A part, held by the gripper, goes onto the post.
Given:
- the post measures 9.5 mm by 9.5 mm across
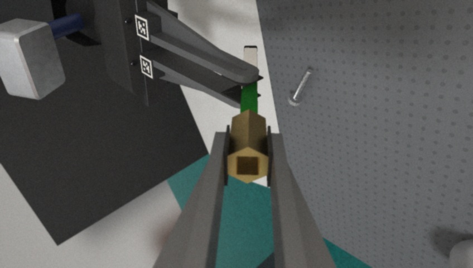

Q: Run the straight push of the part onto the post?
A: Yes. It's lined up and straight, so guide it straight on.
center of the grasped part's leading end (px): [248, 125]
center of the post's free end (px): [248, 114]
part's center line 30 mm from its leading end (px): [247, 162]
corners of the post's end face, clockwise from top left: [240, 106], [258, 107], [257, 122], [240, 122]
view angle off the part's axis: 31 deg
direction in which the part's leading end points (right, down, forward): [0.05, -0.54, 0.84]
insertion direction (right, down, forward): [0.05, -0.54, 0.84]
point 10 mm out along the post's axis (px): [248, 124]
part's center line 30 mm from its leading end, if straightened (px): [247, 162]
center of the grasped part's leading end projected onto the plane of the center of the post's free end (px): [248, 114]
